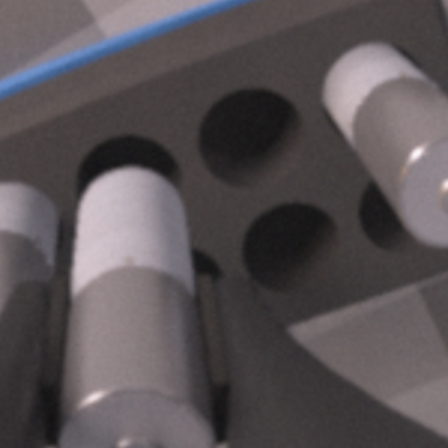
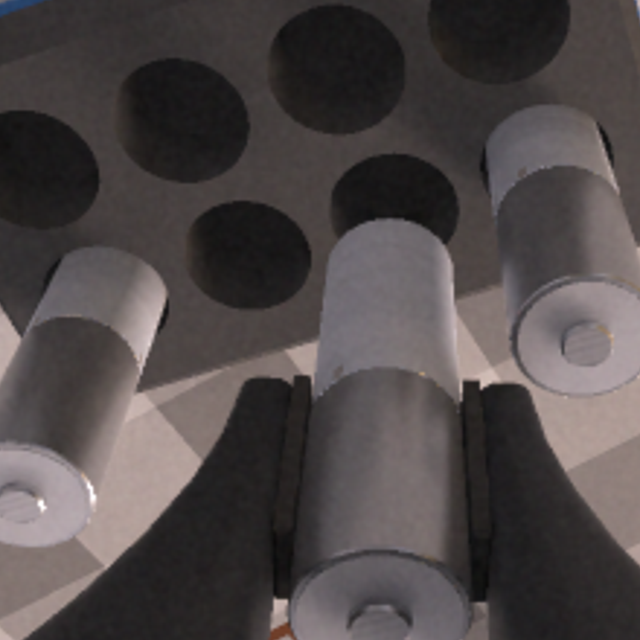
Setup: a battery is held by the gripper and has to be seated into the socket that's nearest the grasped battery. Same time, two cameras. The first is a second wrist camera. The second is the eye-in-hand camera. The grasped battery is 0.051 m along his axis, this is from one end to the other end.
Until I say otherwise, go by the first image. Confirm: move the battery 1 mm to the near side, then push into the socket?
Not yet. That move goes the wrong way. Move the battery 1 mm to the far side. Then push it straight in.
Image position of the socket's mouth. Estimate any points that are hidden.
[129, 185]
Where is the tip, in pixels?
[131, 215]
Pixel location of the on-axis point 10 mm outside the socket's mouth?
[129, 212]
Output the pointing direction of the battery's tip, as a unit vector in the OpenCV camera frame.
[-0.03, -0.53, 0.85]
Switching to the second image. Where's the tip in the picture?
[389, 271]
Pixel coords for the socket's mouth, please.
[394, 212]
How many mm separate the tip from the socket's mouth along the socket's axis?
13 mm
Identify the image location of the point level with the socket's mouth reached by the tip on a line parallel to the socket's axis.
[391, 217]
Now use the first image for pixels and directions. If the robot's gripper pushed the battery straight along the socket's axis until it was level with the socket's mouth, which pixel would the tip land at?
[130, 180]
